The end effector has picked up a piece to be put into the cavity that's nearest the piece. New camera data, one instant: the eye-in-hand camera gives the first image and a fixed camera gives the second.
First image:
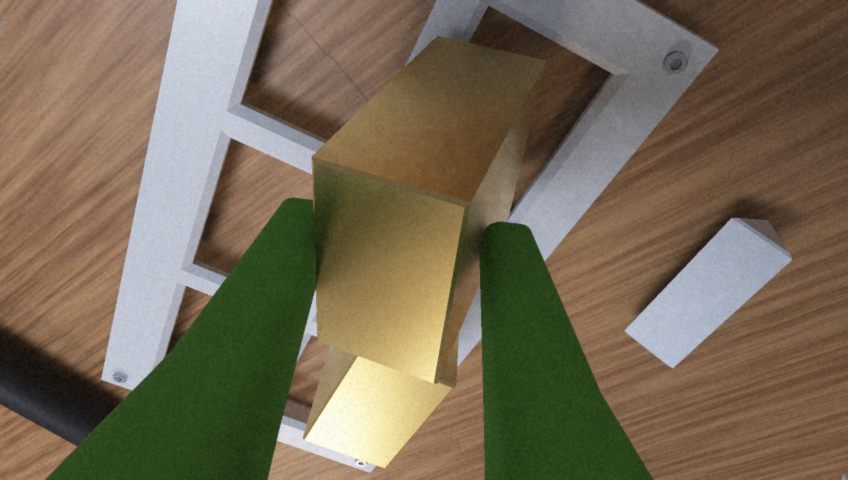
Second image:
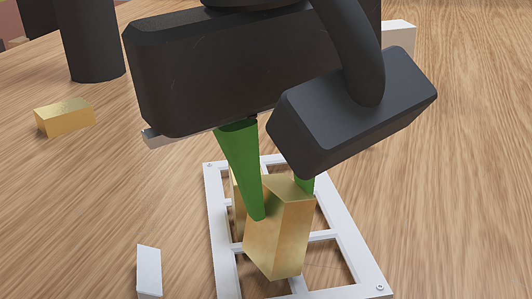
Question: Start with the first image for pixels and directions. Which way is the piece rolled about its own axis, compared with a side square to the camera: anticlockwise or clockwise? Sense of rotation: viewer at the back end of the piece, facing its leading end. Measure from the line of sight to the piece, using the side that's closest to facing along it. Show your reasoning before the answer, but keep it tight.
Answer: Across its leading end, its midline runs from (431, 119) to (523, 143)
Square to the camera, that would run from (435, 105) to (517, 157)
So it's rolled about 20° anticlockwise
=> Anticlockwise
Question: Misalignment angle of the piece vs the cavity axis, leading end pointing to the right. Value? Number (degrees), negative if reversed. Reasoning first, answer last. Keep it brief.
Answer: Leading end at (476, 131)
30 mm back along its center line: (425, 213)
If it were straight, that would be at (473, 217)
The difference has a component of 48.7 px to the left
At about 6.39 px/mm, that's 48.7 / 6.39 = 7.6 mm
Its back end leans asin(7.6 / 30) = 15° that way, so its leading end points to the right
=> 15
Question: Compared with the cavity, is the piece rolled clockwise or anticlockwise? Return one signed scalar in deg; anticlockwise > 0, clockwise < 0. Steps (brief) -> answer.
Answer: Across its leading end, its midline runs from (431, 119) to (523, 143)
Matched to the cavity, that would run from (435, 105) to (517, 157)
So it's rolled about 20° anticlockwise
=> 20
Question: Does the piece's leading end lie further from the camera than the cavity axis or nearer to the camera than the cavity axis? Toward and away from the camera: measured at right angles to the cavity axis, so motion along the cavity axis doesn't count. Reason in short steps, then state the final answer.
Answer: The first image: leading end at (476, 131), cavity at (497, 133)
The second image: leading end at (270, 262), cavity at (261, 270)
Let g be the gap along the axis, d the offset away from the first image's camera, and s the offset to the right in the first image
s ≈ -4.1 mm
In the first image it looks -0.5 mm out along the axis: 0.44 g + 0.9 d + 0.03 s = -0.5
In the second image it looks 4.1 mm out along the axis: 0.74 g + 0.55 d - 0.4 s = 4.1
Solving: g = 5.7 mm, d = -3.2 mm
=> Nearer
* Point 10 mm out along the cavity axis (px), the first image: (497, 156)
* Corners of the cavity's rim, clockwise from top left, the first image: (488, 7), (615, 77), (503, 230), (395, 180)
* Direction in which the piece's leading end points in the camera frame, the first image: [0.34, -0.58, 0.74]
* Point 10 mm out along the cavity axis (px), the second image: (260, 256)
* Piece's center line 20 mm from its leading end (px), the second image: (275, 231)
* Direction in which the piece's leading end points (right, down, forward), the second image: [-0.16, 0.93, 0.33]
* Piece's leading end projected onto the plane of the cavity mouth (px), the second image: (270, 269)
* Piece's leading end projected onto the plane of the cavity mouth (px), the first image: (477, 118)
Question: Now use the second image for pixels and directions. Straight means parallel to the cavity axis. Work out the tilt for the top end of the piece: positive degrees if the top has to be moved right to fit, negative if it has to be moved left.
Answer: -12°
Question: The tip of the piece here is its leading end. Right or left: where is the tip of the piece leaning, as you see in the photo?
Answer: left
